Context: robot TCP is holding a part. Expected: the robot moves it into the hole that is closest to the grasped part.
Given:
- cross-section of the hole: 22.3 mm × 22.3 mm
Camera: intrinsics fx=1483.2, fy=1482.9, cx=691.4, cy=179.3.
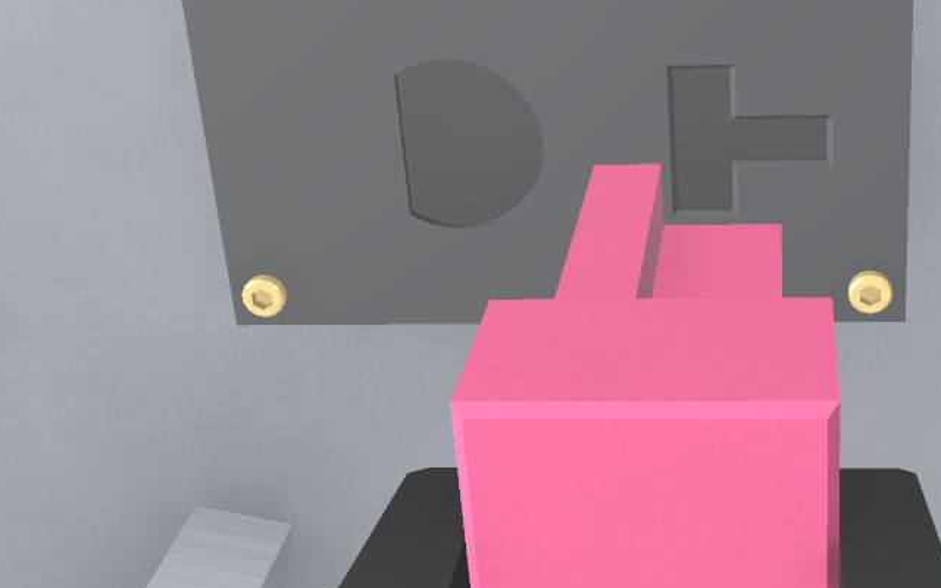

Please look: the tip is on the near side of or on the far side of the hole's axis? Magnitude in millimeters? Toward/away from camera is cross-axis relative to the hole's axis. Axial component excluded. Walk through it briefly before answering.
Tip at (690, 244), hole at (750, 142)
Gap along the axis ≈ 40.7 mm
Pushed straight in, it lands at (705, 125)
Its miss has a component of 12.6 px to the near side
Scale that way ≈ 6.41 px/mm
Offset = 12.6 / 6.41 = 2.0 mm
Final answer: Near side, 2.0 mm

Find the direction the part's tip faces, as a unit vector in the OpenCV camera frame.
[0.05, -0.38, 0.92]

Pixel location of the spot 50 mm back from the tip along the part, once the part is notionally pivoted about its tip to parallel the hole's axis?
(662, 481)
